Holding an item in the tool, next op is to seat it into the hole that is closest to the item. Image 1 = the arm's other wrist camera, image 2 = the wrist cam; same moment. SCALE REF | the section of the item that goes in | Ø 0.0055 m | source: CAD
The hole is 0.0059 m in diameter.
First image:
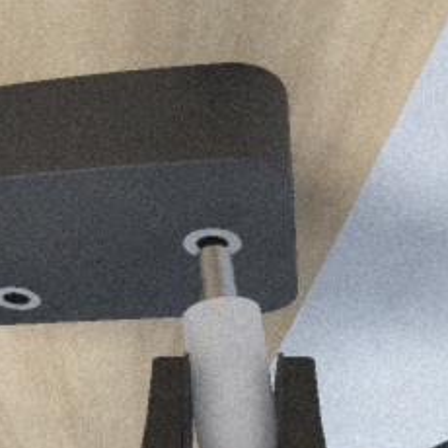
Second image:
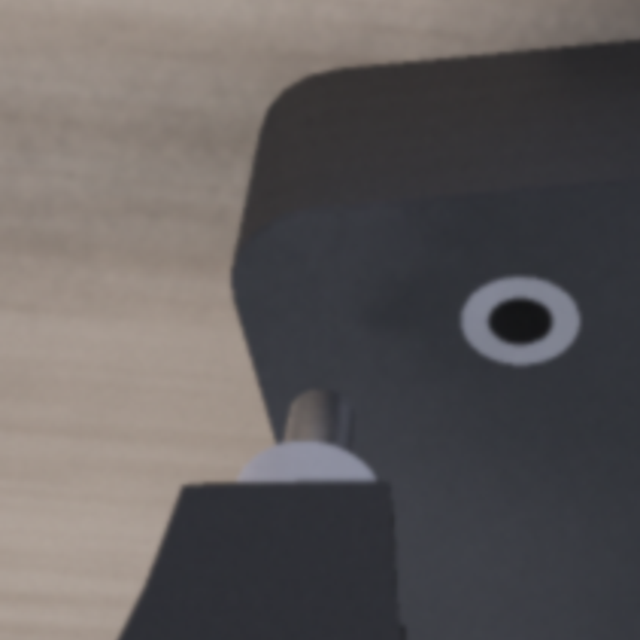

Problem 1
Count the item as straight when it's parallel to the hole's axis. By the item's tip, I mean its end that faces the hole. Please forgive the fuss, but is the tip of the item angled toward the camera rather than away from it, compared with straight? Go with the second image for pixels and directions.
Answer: No

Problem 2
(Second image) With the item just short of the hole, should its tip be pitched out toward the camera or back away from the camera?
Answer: Out toward the camera

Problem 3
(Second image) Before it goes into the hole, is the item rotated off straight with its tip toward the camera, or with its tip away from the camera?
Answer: It's rotated with its tip away from the camera.

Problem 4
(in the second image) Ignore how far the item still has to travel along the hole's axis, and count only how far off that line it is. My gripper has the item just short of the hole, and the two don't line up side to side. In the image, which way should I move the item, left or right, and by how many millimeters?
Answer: Right, 16.3 mm

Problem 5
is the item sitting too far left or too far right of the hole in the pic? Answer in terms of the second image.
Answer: too far left

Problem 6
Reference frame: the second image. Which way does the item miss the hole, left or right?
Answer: left
